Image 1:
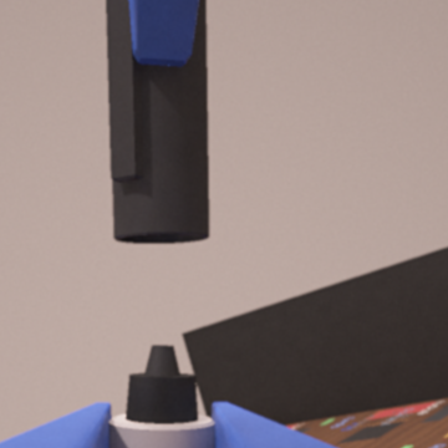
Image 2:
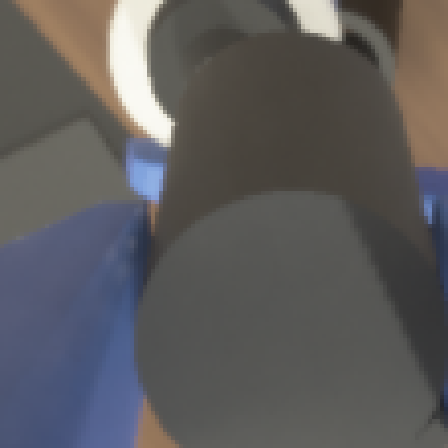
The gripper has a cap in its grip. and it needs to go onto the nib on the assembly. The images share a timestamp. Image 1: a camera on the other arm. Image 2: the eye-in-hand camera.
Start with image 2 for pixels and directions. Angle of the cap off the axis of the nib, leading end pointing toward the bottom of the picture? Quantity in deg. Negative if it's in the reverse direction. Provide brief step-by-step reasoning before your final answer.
Leading end at [288, 144]
30 mm back along its center line: [291, 257]
If it were straight, that would be at [290, 243]
The difference has a component of 13.9 px toward the bottom of the picture
At about 14.98 px/mm, that's 13.9 / 14.98 = 0.9 mm
Its back end leans asin(0.9 / 30) = 2° that way, so its leading end points toward the top of the picture
Answer: -2

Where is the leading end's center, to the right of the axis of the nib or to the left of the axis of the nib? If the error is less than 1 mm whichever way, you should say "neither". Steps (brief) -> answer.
Leading end at [288, 144], nib at [221, 80]
Gap along the axis ≈ 20.3 mm
Pushed straight on, it lands at [287, 94]
Its miss has a component of 66.7 px to the right
Scale that way ≈ 11.64 px/mm
Offset = 66.7 / 11.64 = 5.7 mm
Answer: Right

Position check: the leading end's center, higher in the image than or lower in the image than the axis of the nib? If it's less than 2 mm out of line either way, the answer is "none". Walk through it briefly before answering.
Leading end at [288, 144], nib at [221, 80]
Gap along the axis ≈ 20.3 mm
Pushed straight on, it lands at [287, 94]
Its miss has a component of 13.7 px toward the bottom of the picture
Scale that way ≈ 11.44 px/mm
Offset = 13.7 / 11.44 = 1.2 mm
Answer: none

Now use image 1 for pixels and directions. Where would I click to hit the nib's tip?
[162, 345]

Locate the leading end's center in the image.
[161, 239]

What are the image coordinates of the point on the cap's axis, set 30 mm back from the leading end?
[158, 75]

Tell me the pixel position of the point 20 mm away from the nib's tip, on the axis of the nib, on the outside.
[163, 244]

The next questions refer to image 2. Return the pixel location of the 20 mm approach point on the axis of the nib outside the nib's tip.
[214, 128]

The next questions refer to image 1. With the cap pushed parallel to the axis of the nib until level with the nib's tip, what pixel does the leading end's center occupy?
[160, 346]
